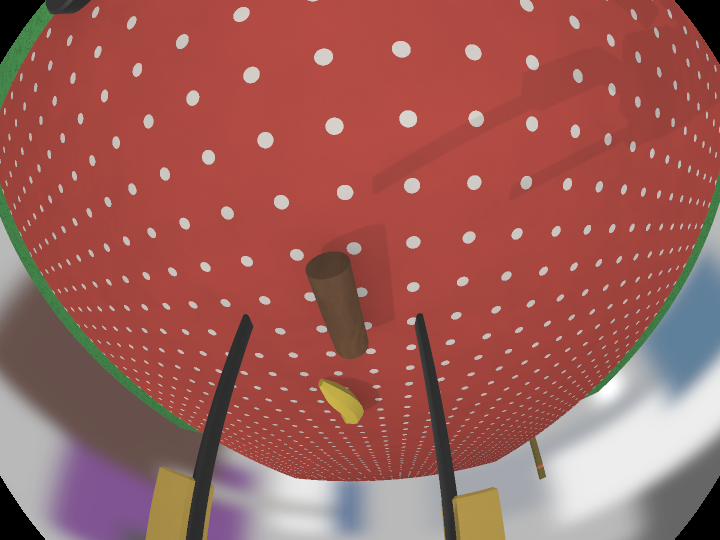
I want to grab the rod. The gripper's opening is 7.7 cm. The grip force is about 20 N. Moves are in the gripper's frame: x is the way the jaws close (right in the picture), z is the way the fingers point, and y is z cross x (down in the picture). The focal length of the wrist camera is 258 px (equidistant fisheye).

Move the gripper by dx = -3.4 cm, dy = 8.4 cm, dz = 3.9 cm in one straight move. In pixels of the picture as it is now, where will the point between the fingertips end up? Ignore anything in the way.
(302, 352)

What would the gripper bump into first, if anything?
The rod
